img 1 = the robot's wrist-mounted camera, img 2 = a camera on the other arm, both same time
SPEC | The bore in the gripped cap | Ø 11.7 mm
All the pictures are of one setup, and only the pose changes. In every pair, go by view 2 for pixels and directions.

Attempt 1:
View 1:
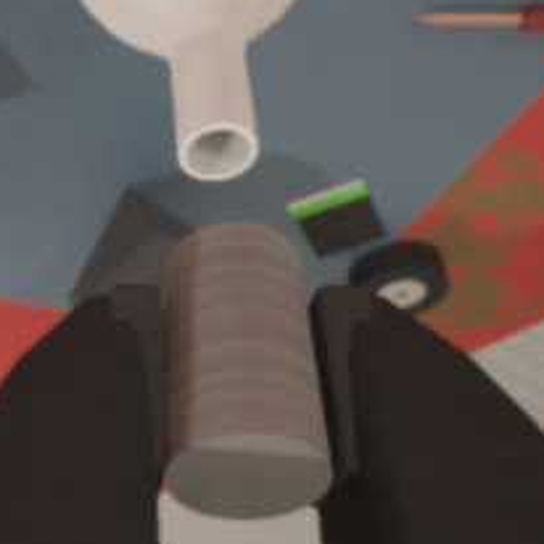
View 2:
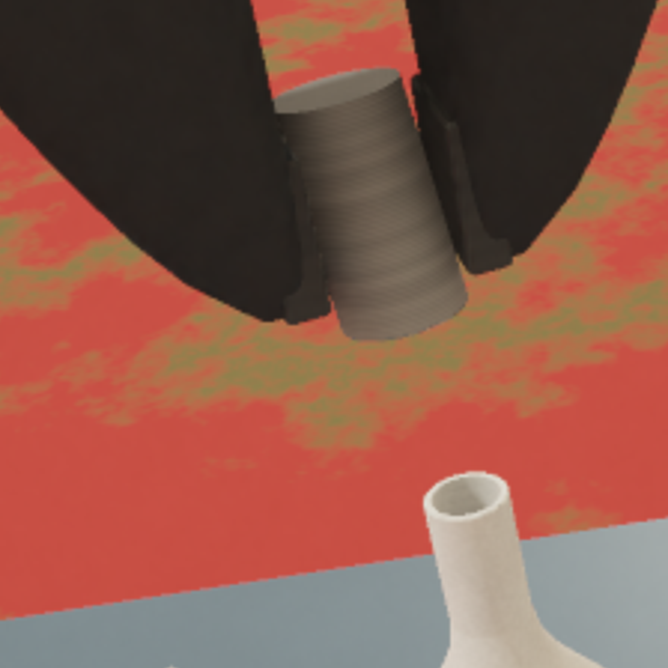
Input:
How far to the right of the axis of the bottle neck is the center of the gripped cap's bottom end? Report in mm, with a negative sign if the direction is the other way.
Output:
-2

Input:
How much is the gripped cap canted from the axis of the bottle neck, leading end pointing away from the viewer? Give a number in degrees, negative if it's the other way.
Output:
-7.8

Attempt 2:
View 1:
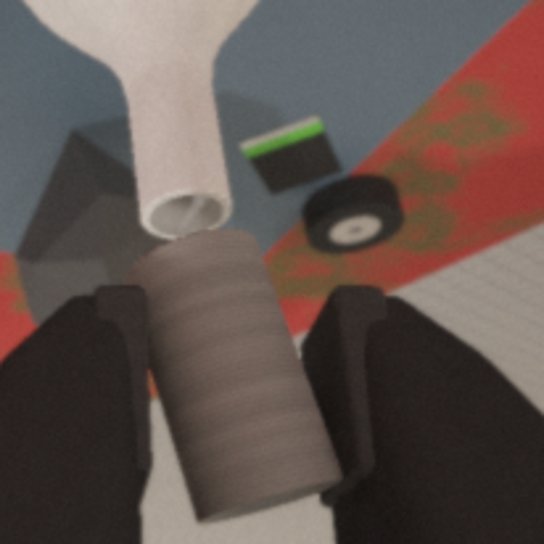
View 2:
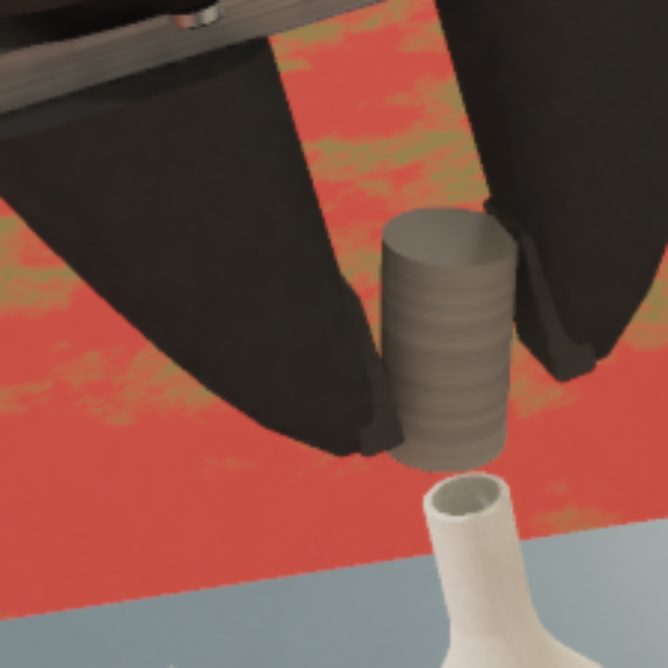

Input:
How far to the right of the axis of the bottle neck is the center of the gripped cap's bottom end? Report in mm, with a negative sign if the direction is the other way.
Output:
-1

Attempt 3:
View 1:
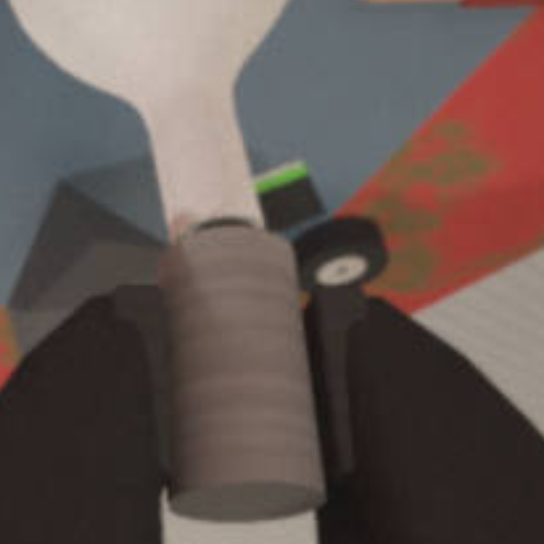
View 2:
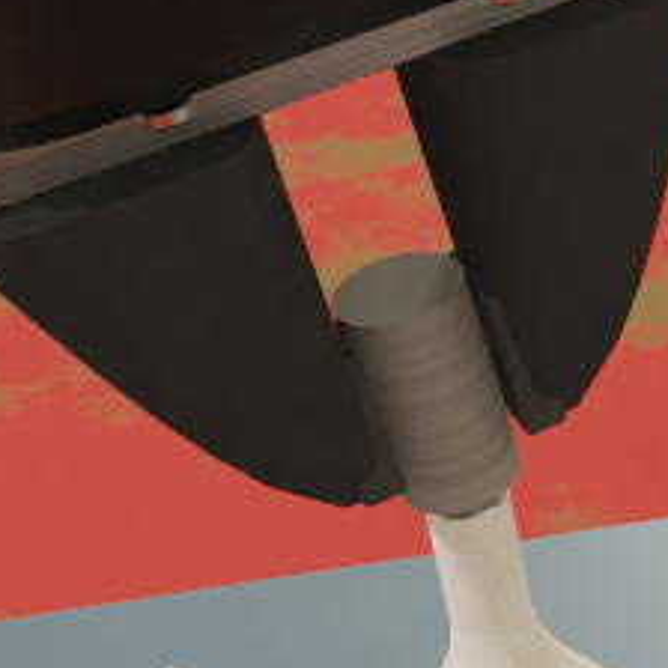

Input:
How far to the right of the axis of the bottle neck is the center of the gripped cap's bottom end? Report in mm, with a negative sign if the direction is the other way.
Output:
0

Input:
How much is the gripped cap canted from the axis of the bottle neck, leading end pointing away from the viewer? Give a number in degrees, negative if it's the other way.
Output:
3.7

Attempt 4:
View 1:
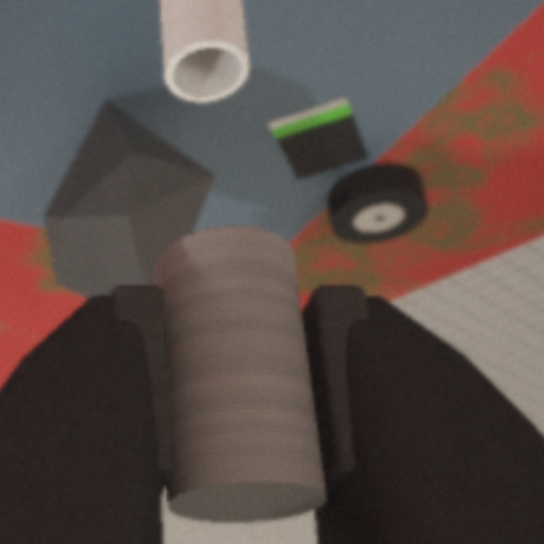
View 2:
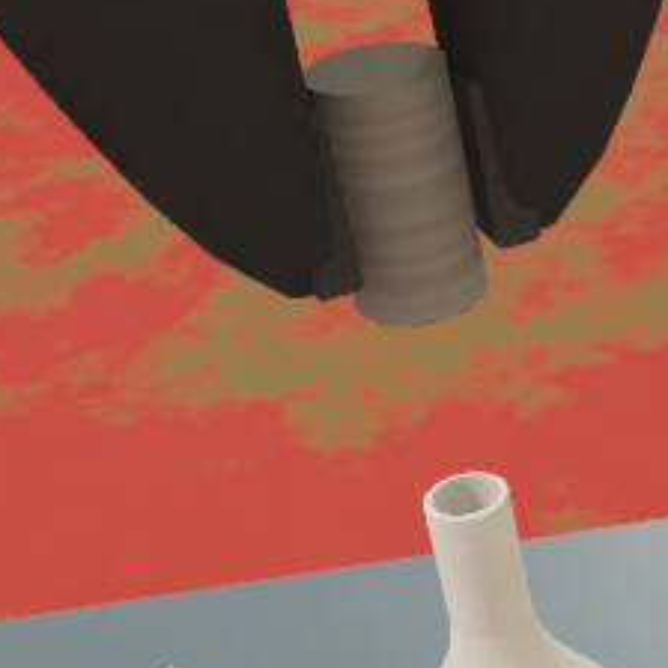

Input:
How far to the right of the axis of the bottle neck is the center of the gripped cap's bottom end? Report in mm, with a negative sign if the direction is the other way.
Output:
0

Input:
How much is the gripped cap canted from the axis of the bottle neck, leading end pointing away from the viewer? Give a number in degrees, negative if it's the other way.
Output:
0.0

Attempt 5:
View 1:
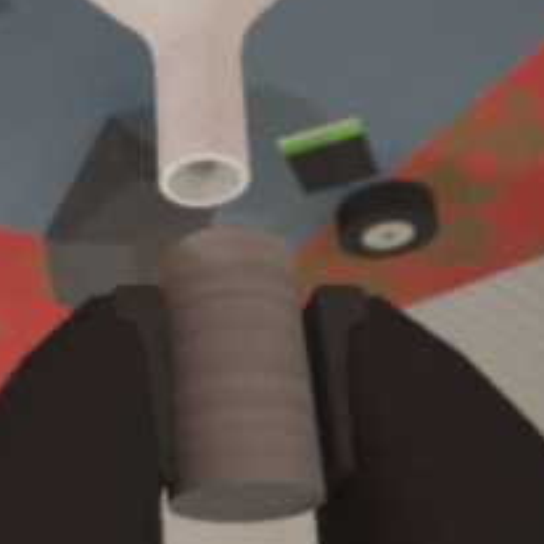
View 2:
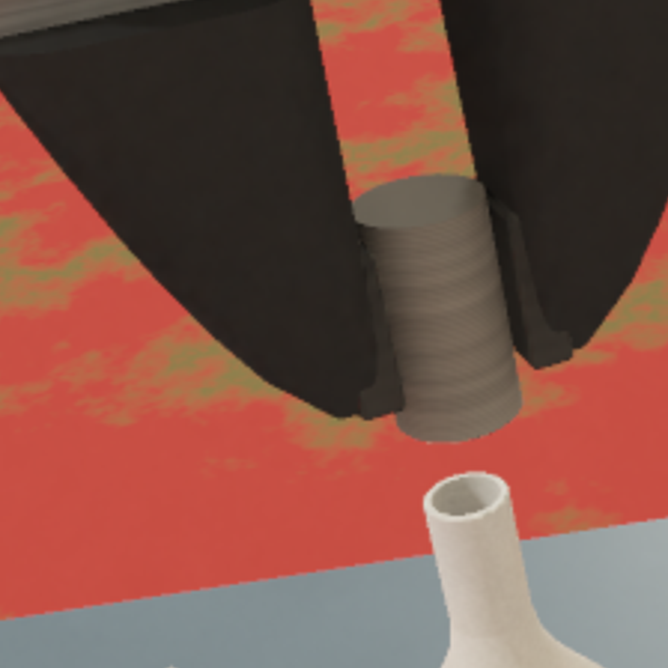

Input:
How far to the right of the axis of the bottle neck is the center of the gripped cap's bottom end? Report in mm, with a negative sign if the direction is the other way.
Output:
1

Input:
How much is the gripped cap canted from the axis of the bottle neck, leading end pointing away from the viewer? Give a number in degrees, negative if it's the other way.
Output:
-2.0

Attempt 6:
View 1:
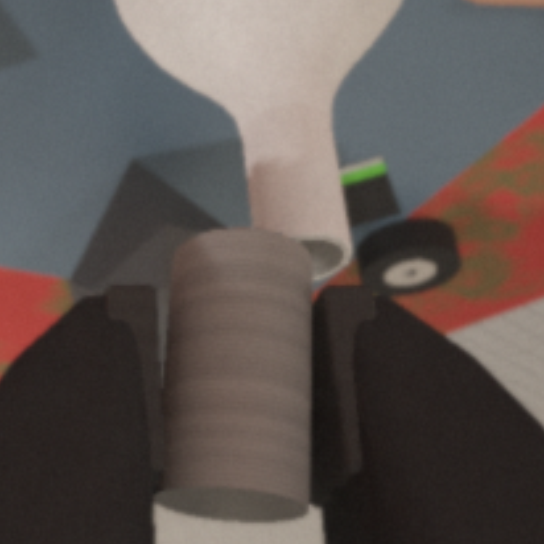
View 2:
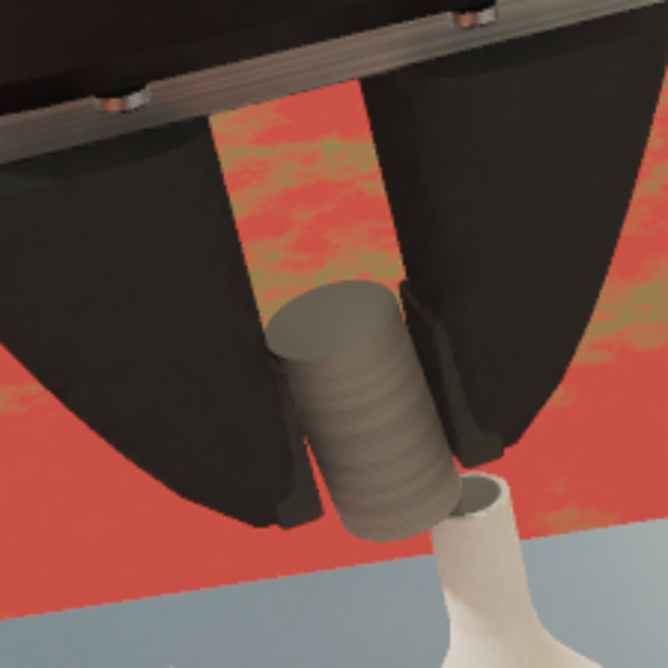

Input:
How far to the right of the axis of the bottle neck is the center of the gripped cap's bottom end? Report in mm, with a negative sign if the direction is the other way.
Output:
-7

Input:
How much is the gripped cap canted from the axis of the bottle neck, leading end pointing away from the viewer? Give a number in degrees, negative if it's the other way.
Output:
4.8
